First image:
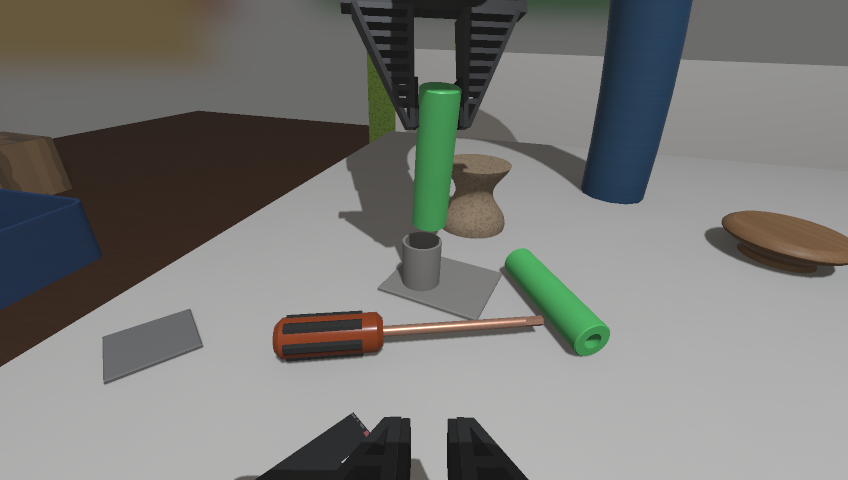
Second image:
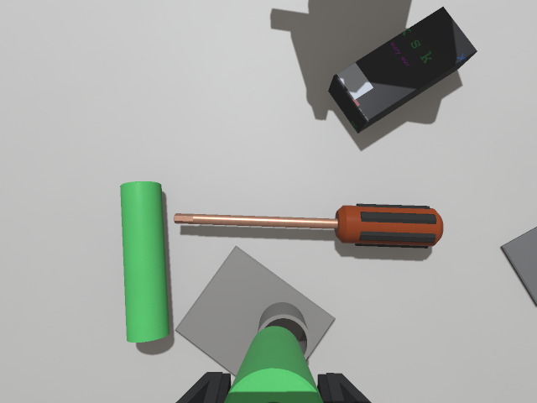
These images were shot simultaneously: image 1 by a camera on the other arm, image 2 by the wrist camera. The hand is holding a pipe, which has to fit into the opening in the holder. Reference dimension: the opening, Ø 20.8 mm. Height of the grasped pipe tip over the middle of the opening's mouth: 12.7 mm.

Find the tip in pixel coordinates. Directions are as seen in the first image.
(429, 221)
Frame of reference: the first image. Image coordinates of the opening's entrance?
(422, 240)
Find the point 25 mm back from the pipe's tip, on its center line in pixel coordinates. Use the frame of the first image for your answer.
(432, 184)
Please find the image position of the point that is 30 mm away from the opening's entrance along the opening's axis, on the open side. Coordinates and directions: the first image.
(423, 194)
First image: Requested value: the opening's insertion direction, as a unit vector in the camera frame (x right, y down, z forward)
[-0.03, 0.89, 0.45]
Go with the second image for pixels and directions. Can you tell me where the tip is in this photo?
(275, 352)
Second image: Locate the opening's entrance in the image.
(283, 342)
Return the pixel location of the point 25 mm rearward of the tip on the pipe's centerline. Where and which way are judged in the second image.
(274, 366)
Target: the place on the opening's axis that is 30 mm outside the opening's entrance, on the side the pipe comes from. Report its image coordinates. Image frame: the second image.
(285, 368)
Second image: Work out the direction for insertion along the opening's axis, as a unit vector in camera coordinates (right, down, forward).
[0.02, 0.11, 0.99]
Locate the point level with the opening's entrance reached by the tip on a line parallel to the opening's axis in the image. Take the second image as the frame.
(274, 343)
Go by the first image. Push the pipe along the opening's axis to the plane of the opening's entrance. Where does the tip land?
(428, 240)
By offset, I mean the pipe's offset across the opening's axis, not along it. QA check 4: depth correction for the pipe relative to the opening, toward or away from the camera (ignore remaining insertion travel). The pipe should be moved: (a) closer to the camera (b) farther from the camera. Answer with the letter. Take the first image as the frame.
a
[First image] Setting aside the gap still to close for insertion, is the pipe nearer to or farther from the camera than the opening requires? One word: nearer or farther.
farther
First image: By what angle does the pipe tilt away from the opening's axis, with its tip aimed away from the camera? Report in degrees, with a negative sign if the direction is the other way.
8
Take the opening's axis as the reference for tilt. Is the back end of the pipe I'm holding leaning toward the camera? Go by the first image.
Yes.
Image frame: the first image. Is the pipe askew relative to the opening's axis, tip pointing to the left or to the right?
left
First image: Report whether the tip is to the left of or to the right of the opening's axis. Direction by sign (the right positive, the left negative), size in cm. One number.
0.37
